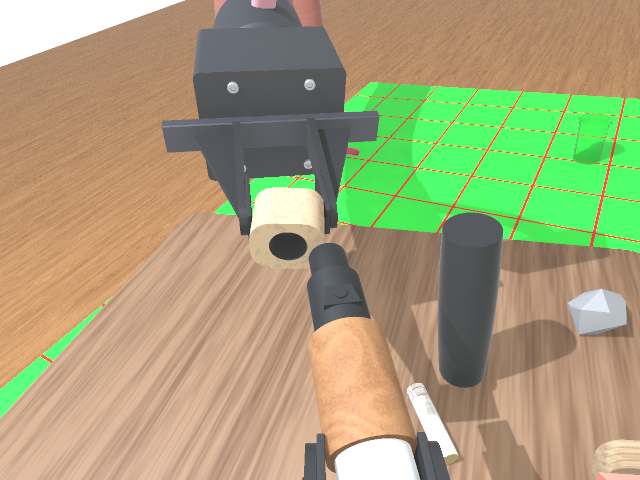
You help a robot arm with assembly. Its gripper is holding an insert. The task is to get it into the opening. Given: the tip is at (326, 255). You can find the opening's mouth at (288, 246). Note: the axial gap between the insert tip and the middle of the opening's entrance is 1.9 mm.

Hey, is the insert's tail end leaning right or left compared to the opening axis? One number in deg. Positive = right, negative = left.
8
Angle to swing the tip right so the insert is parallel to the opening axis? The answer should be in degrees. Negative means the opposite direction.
8
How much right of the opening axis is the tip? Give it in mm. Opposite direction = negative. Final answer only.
13.2
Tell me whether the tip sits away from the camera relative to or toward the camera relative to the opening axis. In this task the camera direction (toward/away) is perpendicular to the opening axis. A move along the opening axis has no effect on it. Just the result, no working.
away
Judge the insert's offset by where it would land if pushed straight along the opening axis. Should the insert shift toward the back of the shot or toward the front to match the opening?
Toward the front
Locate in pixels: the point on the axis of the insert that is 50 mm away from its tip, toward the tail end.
(357, 389)
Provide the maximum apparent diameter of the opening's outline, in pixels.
38 px
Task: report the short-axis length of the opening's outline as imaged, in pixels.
28 px
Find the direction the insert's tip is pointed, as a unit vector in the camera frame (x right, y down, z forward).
[-0.15, -0.68, 0.72]
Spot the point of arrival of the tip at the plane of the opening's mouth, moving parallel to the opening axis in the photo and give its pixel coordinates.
(326, 252)
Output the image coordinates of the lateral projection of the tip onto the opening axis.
(287, 250)
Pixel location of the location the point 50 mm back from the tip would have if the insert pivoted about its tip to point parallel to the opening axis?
(330, 389)
